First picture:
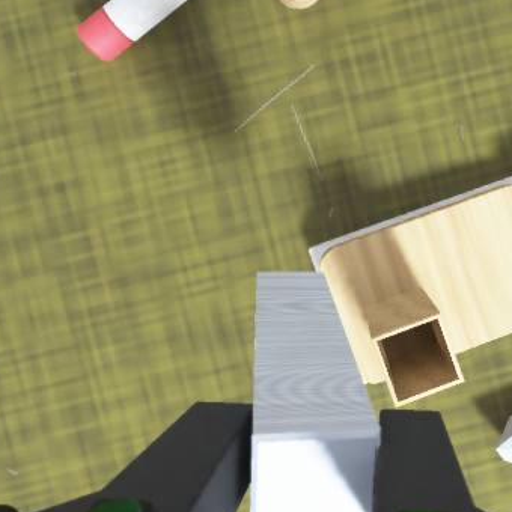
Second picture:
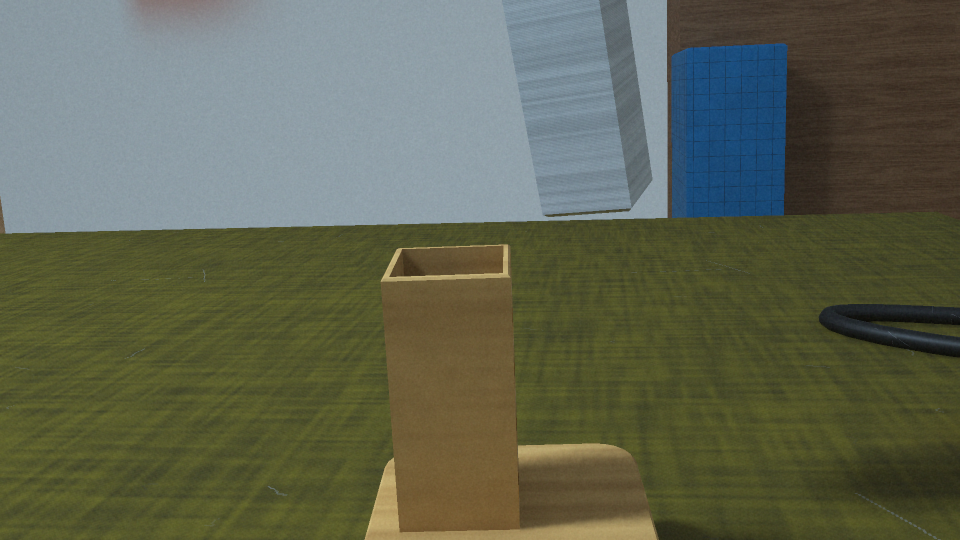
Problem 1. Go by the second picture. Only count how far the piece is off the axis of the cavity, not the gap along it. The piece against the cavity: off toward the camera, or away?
away
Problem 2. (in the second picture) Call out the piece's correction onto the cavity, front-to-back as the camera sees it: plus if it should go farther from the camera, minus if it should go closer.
-27.5 mm
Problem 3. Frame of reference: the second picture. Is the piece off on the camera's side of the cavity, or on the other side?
the other side
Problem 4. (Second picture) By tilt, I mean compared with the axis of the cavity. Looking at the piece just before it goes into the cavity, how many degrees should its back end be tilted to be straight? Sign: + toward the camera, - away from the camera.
-5°
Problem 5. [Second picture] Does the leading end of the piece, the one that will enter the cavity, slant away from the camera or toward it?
away
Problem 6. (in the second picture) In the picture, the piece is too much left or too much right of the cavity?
Too much right
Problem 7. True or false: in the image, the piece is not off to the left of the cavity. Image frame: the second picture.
True
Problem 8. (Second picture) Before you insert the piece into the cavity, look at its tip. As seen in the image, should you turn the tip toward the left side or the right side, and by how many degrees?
The left side, 9 degrees
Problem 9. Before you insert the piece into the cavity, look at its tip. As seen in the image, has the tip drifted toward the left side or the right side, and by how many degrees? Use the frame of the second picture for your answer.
The right side, 9 degrees
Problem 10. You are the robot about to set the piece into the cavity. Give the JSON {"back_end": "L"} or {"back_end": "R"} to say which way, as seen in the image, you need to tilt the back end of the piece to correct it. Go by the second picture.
{"back_end": "R"}
